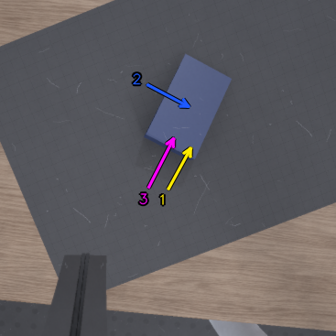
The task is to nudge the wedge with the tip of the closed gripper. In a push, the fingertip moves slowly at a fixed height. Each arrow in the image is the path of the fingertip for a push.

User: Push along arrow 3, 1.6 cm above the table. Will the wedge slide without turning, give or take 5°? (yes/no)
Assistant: yes
